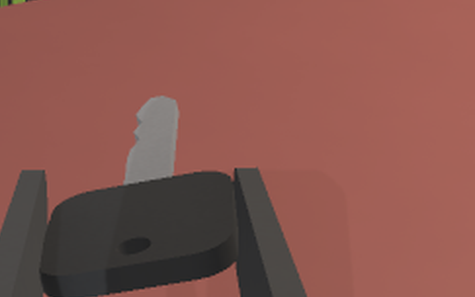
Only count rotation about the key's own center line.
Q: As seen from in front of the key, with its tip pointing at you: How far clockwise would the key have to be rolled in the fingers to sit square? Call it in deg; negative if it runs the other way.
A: -12
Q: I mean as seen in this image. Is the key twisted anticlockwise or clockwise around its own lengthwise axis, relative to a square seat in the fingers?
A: Anticlockwise
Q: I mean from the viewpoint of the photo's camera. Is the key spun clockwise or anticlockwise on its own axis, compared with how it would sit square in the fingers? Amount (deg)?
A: 12 deg anticlockwise
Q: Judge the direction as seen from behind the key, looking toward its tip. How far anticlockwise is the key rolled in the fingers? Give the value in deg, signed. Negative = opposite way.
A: 12
